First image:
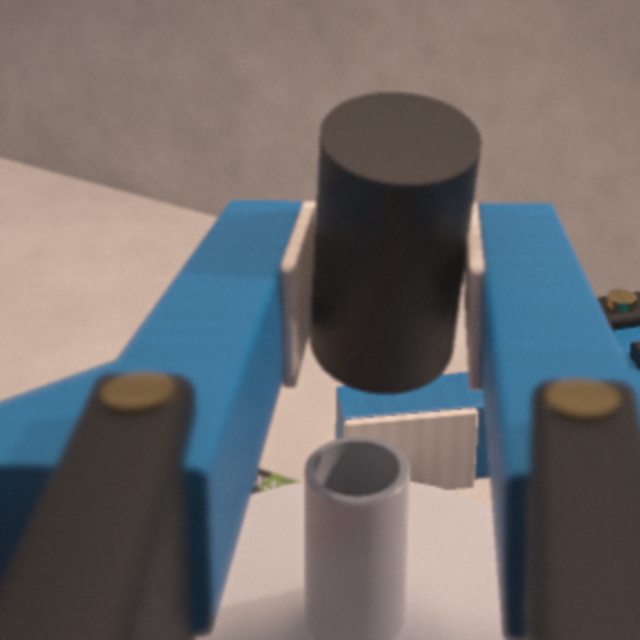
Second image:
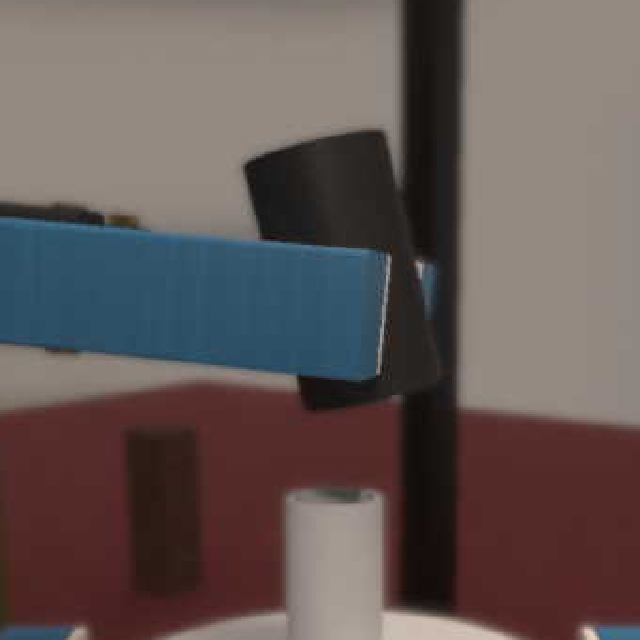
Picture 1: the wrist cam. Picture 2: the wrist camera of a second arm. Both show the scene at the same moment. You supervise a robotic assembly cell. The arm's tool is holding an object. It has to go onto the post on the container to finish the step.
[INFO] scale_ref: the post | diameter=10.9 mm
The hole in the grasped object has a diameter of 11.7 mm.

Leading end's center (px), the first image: [381, 341]
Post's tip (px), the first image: [357, 467]
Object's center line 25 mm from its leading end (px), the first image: [400, 143]
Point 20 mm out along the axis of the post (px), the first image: [359, 292]
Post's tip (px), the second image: [334, 496]
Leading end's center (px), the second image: [373, 394]
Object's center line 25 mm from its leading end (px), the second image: [315, 158]
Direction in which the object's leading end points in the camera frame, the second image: [0.24, 0.96, 0.17]
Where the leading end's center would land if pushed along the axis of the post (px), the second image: [373, 502]
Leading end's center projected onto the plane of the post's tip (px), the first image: [380, 438]
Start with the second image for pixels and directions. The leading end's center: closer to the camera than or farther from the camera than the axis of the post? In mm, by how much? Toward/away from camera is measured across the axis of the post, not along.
Closer, 3.3 mm
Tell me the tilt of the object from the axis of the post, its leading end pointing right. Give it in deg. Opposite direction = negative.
14
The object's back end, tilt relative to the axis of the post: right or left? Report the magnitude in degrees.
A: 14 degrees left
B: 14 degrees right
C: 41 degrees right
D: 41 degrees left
A
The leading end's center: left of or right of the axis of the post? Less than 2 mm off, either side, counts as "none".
Right
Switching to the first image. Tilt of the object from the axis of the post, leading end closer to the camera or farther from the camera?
Farther
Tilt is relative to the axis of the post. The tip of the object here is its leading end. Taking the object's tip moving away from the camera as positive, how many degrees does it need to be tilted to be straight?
-13°
